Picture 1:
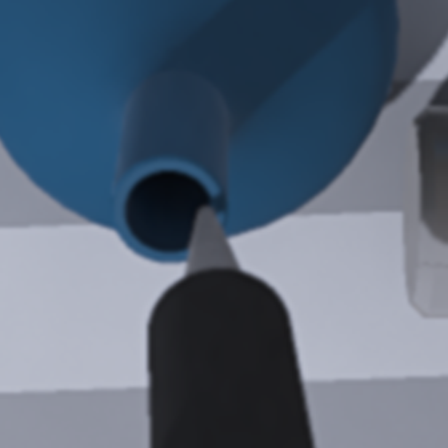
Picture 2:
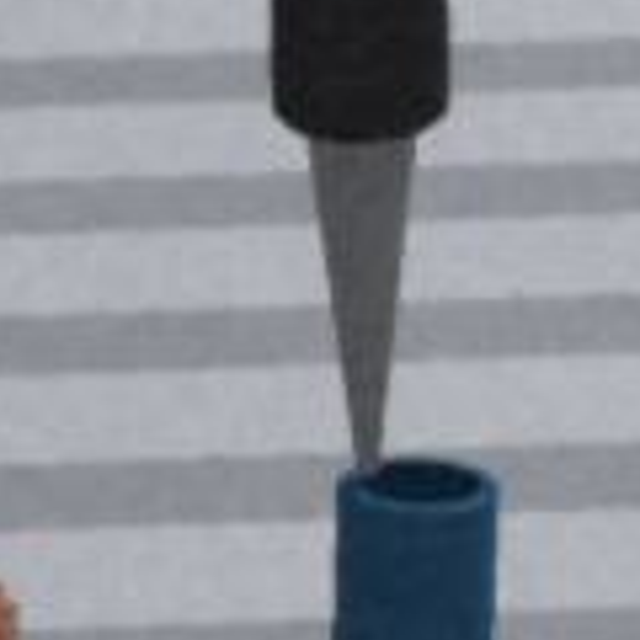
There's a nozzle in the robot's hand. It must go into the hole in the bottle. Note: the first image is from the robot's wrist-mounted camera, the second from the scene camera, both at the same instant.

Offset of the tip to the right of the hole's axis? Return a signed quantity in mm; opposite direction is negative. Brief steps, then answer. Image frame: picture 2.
Tip at (368, 469), hole at (418, 482)
Gap along the axis ≈ 1.2 mm
Pushed straight in, it lands at (367, 484)
Its miss has a component of 51.0 px to the left
Scale that way ≈ 12.62 px/mm
Offset = 51.0 / 12.62 = 4.0 mm
Answer: -4.0

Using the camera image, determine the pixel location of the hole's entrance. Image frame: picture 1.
(169, 211)

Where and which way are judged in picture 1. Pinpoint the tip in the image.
(206, 214)

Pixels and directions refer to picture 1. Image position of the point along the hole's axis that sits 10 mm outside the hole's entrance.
(166, 247)

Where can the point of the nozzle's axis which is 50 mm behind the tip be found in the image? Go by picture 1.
(230, 431)

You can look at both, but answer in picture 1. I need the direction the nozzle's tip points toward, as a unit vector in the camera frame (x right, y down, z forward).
[-0.02, -0.44, 0.90]

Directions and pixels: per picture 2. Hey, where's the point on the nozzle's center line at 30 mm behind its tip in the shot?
(361, 112)

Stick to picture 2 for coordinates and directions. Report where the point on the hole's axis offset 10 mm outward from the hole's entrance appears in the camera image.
(423, 364)

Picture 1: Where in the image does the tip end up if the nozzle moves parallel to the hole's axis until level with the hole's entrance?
(206, 210)

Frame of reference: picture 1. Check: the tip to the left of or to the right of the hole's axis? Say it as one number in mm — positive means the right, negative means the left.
4.1
